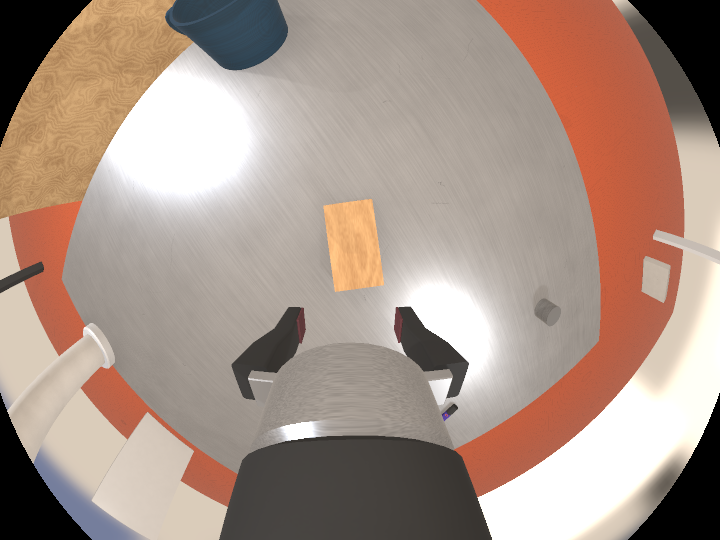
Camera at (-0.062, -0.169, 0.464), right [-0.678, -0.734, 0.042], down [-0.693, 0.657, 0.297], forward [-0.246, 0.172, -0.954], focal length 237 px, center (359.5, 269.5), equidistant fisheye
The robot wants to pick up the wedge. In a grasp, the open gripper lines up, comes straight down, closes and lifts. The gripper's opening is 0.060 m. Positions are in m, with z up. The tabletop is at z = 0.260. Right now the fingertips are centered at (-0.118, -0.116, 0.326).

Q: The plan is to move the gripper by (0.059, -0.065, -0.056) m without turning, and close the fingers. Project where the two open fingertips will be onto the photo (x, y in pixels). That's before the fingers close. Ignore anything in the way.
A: (320, 185) and (395, 186)

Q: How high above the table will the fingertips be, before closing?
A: 0.010 m

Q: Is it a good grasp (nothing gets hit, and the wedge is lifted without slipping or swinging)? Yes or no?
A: No

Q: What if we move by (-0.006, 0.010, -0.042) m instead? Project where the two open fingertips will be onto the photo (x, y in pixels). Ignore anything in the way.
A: (310, 306) and (381, 306)

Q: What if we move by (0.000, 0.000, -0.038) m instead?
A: (312, 296) and (386, 296)
